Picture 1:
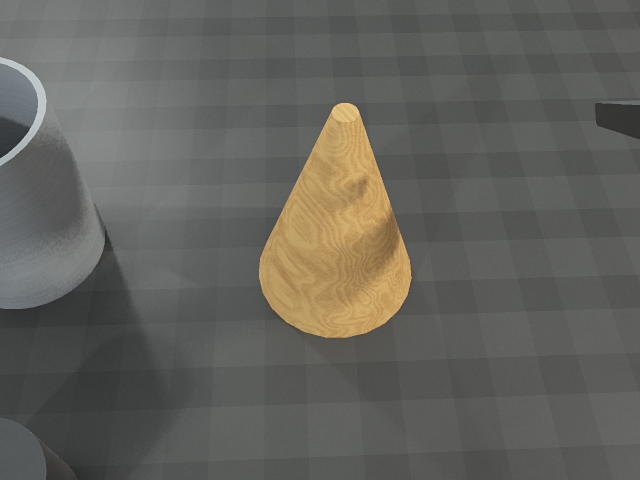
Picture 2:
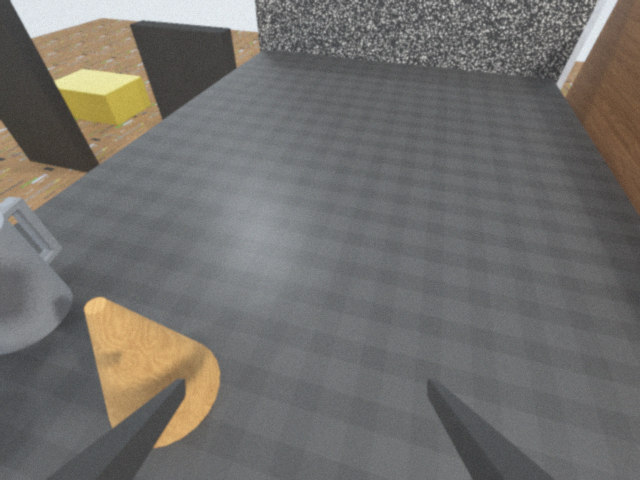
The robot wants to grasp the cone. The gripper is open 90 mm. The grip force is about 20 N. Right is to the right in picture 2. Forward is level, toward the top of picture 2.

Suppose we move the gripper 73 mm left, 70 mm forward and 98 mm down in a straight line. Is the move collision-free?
No
